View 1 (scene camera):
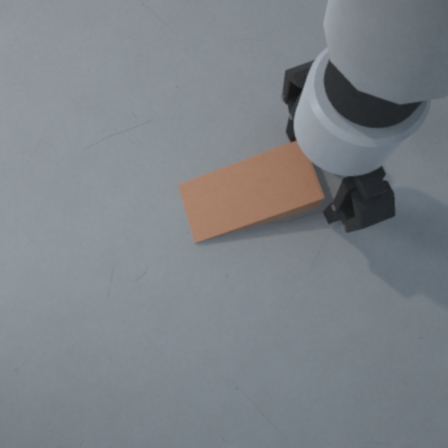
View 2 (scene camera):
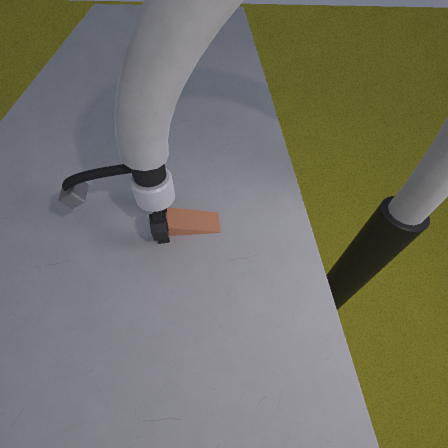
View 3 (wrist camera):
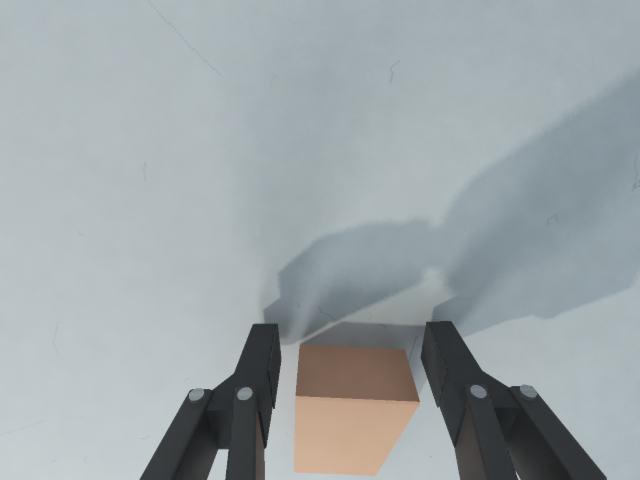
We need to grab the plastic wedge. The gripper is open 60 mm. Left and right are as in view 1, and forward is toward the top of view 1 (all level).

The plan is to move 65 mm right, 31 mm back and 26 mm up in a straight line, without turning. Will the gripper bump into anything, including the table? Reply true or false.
false
